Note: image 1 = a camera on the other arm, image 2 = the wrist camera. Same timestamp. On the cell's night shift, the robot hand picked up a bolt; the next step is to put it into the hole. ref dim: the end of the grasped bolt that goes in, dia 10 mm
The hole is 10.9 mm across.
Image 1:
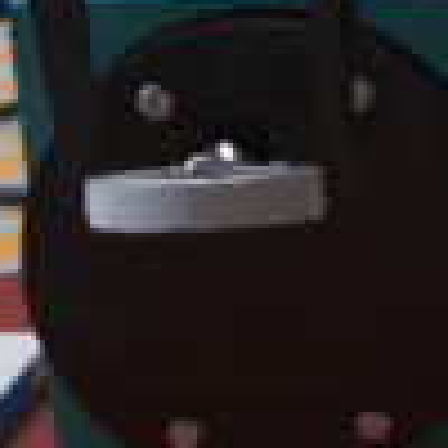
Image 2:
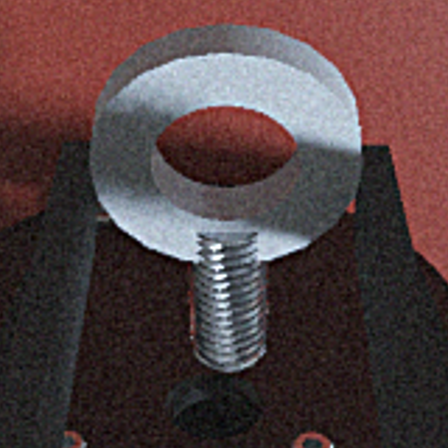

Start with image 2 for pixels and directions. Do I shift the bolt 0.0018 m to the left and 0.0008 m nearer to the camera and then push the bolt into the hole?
No. Tilt the bolt's back end 11° further from the camera, pivoting on its tip. Then make that move, and guide it straight in.
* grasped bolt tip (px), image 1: [224, 178]
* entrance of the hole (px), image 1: [240, 157]
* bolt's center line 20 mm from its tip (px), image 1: [213, 188]
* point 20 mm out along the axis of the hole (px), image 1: [229, 192]
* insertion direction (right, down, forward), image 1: [-0.04, -0.31, 0.95]
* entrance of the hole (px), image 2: [214, 404]
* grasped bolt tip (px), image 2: [228, 344]
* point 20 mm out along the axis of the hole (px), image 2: [215, 276]
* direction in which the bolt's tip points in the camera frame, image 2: [0.01, 0.82, 0.57]
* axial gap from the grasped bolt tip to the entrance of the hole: 0.0091 m
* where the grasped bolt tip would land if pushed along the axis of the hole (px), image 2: [228, 401]
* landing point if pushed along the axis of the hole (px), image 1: [228, 162]
